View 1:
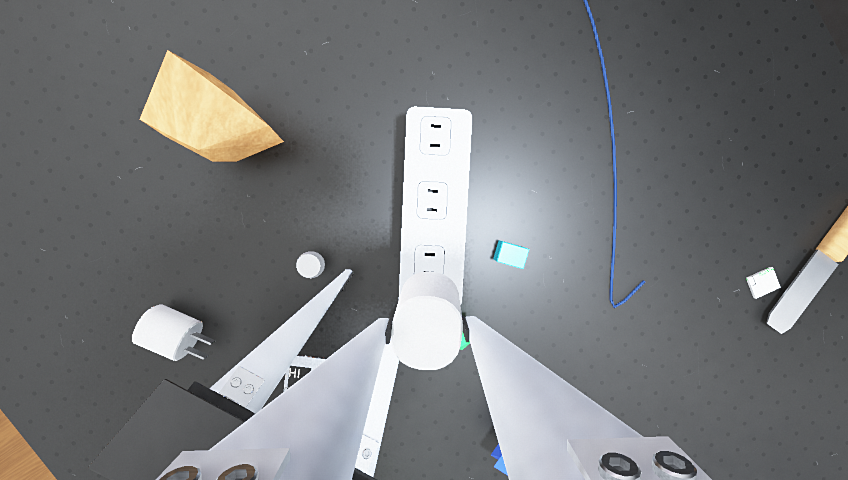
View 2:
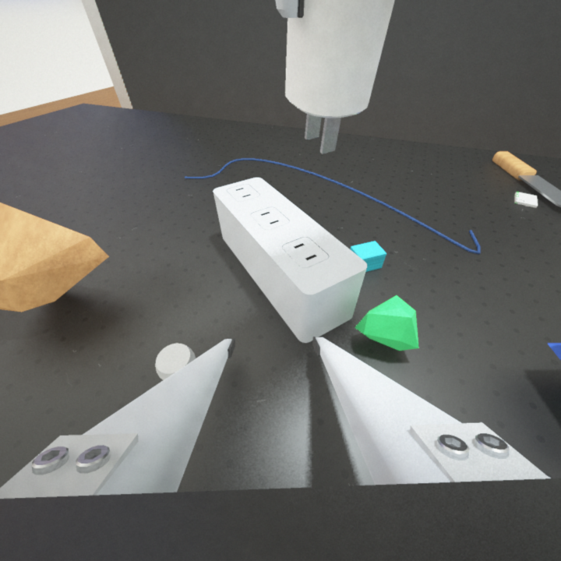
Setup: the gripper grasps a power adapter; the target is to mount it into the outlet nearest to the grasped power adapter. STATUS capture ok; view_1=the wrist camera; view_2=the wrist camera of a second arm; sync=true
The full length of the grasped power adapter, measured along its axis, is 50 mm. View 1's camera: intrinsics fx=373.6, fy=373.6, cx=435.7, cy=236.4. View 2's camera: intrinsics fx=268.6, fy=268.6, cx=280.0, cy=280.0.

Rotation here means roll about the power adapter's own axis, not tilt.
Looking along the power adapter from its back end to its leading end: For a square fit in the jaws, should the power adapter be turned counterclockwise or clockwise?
Counterclockwise

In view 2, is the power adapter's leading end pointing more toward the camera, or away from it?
Away
